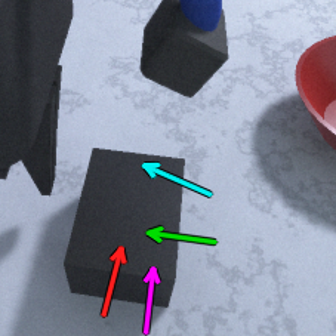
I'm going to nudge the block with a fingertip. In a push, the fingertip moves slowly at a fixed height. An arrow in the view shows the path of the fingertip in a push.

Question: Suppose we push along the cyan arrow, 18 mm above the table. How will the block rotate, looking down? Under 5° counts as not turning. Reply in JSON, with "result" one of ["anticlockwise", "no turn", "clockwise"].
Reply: {"result": "anticlockwise"}
